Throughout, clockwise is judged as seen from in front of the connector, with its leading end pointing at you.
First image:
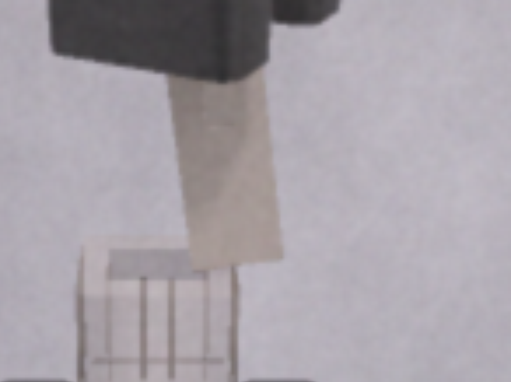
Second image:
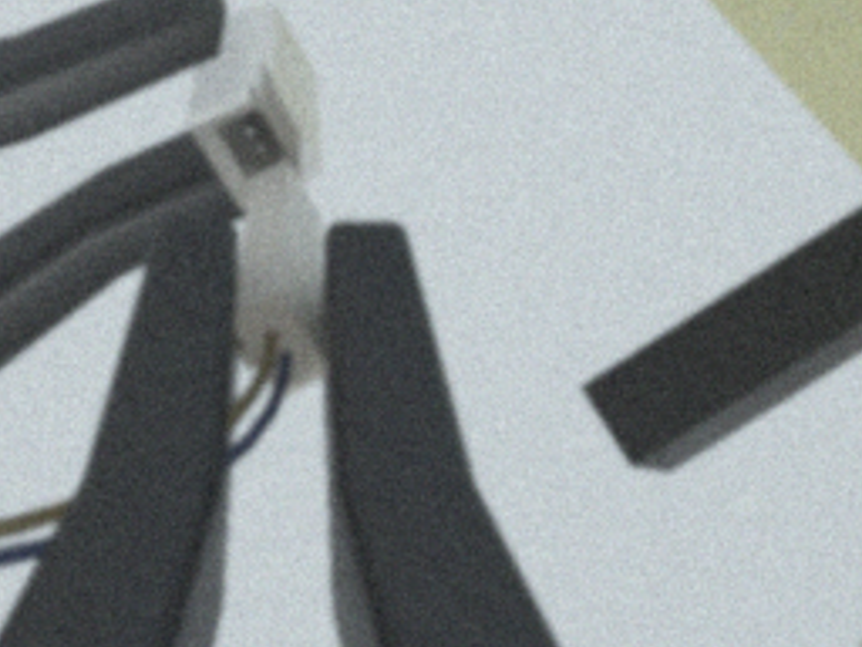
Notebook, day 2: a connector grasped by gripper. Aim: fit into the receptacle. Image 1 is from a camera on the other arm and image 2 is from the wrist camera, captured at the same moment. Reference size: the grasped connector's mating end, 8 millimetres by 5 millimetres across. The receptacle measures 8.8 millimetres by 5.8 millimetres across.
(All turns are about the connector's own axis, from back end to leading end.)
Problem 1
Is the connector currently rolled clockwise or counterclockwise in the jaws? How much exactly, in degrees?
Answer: Clockwise, 30°
